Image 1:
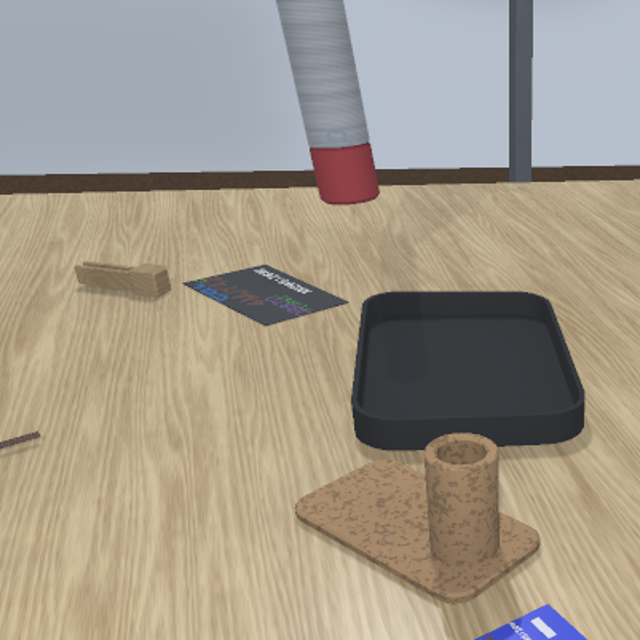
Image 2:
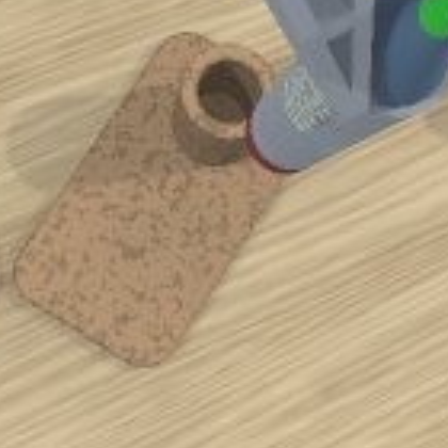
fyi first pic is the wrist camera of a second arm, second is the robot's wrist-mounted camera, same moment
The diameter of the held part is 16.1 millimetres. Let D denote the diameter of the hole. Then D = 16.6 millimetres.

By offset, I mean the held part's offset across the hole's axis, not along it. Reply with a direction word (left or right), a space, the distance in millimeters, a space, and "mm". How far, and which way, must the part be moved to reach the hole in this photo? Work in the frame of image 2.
left 3.2 mm

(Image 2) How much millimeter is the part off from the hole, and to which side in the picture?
3.2 mm to the right

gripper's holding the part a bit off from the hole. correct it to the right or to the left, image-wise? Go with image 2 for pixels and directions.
to the left

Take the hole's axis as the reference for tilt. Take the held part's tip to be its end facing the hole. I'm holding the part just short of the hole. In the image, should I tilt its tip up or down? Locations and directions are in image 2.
Down

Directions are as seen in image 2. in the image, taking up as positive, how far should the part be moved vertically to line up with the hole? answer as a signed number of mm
+27.7 mm

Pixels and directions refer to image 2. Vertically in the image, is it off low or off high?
Low

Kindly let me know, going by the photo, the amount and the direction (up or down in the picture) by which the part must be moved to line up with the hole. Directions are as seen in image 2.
Up, 27.7 mm
